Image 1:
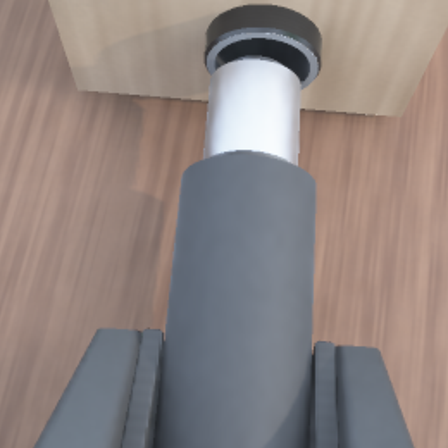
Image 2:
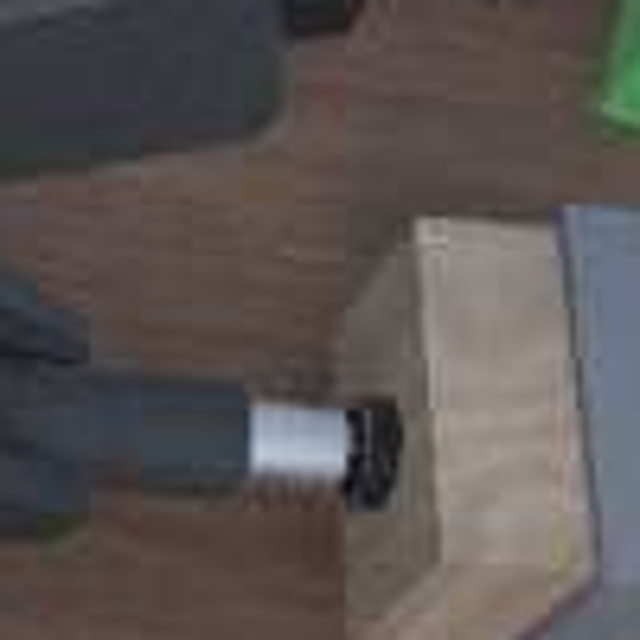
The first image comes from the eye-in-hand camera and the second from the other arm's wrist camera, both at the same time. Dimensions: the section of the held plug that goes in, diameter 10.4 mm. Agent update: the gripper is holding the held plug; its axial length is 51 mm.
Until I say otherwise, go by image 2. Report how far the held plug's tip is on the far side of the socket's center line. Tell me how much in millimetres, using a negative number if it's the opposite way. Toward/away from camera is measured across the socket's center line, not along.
1.5
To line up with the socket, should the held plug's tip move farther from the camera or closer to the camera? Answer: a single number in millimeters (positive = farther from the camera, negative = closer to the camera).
-1.5
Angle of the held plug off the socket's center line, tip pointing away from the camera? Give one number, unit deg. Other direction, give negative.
0
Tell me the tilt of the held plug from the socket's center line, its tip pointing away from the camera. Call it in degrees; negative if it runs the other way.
0
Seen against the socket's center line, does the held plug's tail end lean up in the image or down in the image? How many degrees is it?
0 degrees
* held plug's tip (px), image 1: [256, 74]
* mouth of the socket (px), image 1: [262, 67]
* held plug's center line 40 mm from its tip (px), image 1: [231, 437]
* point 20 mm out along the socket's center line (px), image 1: [251, 232]
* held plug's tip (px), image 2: [346, 452]
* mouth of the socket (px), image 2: [351, 451]
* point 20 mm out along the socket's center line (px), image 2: [181, 436]
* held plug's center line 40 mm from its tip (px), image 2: [8, 421]
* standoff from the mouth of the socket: 0.1 mm
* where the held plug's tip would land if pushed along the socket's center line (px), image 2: [347, 452]
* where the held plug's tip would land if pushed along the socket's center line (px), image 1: [256, 73]
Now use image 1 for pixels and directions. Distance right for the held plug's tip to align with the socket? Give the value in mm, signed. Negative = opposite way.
0.6
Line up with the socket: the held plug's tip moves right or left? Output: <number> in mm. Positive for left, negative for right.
-0.6
